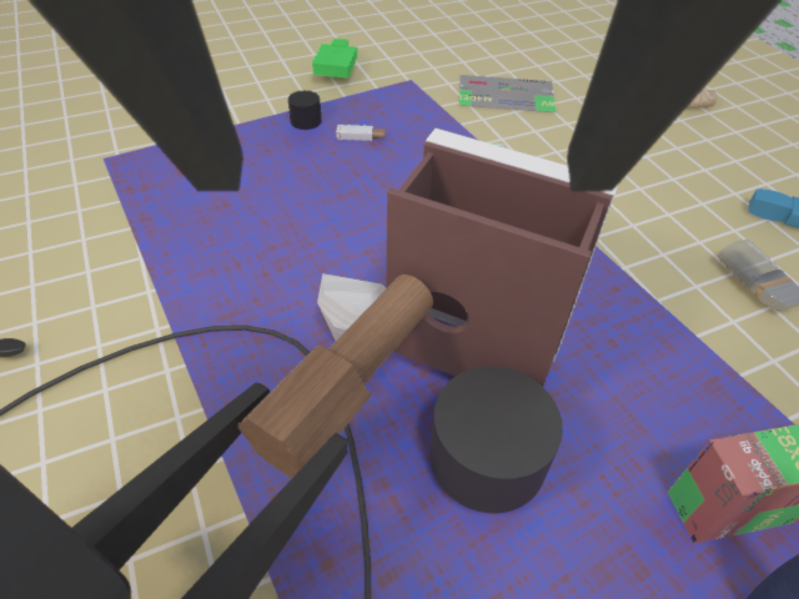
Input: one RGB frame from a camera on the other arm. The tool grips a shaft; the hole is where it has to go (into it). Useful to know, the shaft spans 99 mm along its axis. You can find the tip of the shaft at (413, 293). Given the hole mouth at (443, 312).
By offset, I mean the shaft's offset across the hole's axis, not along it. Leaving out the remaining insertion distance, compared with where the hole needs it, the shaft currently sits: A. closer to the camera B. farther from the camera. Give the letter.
A
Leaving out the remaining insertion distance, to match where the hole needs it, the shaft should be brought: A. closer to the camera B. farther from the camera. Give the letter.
B
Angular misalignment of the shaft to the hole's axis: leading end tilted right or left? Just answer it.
right
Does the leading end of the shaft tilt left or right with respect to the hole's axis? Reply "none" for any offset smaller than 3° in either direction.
right
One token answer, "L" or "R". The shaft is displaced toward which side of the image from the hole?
L
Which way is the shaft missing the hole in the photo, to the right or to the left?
It's missing it to the left.
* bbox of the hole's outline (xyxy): [420, 294, 466, 330]
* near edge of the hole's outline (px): (452, 299)
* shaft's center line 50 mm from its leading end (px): (349, 363)
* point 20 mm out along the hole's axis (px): (426, 342)
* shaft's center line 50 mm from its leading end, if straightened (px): (364, 370)
